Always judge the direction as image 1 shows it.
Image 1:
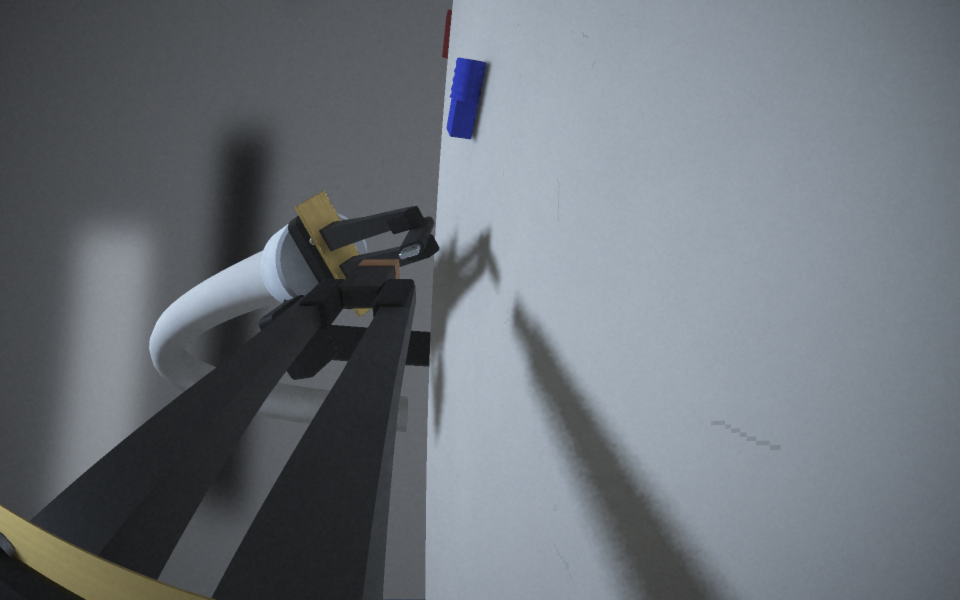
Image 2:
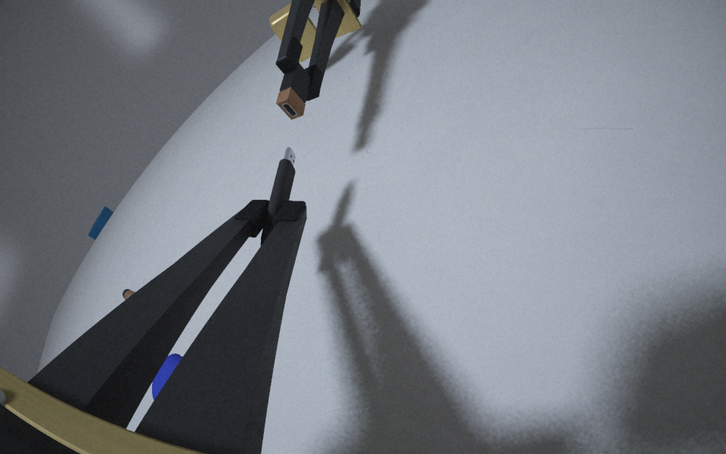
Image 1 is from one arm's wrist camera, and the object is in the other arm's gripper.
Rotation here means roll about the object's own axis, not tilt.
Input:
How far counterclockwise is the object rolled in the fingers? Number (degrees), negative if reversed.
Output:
-7
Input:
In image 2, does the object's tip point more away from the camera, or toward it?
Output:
away
